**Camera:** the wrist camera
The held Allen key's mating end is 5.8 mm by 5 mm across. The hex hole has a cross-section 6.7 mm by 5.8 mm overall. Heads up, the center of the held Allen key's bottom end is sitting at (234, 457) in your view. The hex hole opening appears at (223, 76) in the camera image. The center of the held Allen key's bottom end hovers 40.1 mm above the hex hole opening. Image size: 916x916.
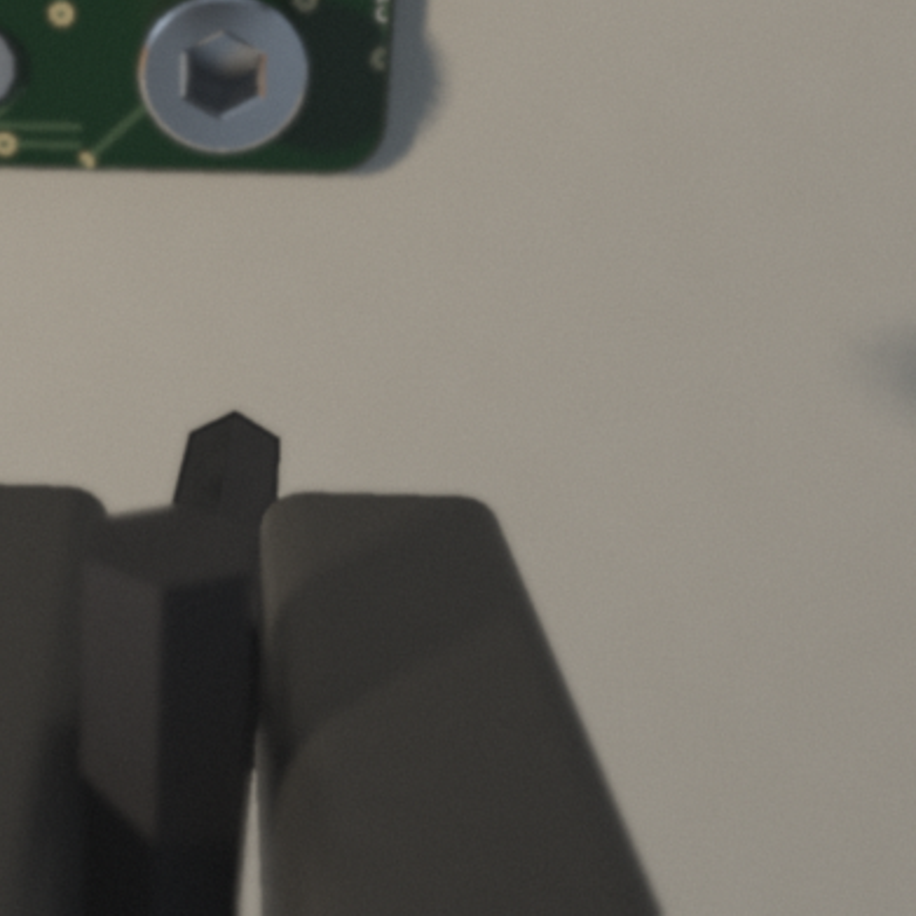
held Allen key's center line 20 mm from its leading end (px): (201, 654)
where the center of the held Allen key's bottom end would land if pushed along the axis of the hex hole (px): (225, 166)
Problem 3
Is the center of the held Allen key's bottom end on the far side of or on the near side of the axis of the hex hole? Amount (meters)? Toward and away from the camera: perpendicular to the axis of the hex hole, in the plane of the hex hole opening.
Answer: 0.0076 m to the far side
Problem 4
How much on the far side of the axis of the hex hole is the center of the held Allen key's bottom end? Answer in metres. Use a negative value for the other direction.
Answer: 0.0076
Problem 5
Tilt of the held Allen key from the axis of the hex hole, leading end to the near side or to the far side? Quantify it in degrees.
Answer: 10 degrees to the far side
